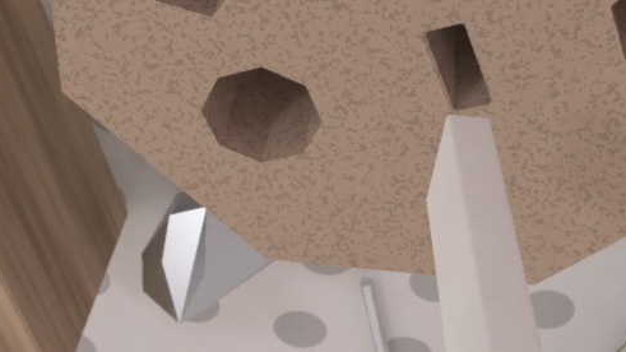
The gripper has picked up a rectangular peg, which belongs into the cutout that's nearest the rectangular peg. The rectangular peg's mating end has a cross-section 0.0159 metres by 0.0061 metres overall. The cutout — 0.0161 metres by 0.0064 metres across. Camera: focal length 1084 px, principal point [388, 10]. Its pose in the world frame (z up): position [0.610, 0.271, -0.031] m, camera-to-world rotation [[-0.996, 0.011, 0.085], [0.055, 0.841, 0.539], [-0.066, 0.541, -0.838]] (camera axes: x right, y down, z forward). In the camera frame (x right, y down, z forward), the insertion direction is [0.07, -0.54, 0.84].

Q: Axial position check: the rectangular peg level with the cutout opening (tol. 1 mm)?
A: No
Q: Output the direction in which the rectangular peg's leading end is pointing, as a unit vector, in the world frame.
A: [0.13, 0.01, -0.99]
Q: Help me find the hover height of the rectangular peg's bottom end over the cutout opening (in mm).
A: 21.7
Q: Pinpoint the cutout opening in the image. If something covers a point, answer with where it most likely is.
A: [459, 70]
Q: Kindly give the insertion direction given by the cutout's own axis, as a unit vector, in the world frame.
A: [0.00, 0.00, -1.00]
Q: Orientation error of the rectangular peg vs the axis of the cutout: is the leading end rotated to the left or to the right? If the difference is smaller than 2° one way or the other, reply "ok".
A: Left
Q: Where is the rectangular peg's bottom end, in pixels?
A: [457, 161]
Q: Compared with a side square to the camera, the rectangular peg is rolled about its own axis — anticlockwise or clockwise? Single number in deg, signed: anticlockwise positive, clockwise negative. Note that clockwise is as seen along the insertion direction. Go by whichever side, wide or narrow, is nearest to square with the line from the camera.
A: -19
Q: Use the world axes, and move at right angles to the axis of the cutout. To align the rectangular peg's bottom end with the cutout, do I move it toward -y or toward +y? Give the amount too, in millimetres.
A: 0.0 mm
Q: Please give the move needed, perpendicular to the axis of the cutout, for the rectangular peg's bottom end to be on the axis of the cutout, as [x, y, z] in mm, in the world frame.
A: [0.0, 0.0, 0.0]
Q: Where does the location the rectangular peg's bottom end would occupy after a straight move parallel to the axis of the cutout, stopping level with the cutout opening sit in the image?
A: [459, 70]
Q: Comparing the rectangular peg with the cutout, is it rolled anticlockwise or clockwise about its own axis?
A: Clockwise
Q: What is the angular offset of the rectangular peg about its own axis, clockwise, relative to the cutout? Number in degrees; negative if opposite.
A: 28
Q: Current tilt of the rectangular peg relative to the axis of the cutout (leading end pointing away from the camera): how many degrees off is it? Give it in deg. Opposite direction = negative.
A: 1
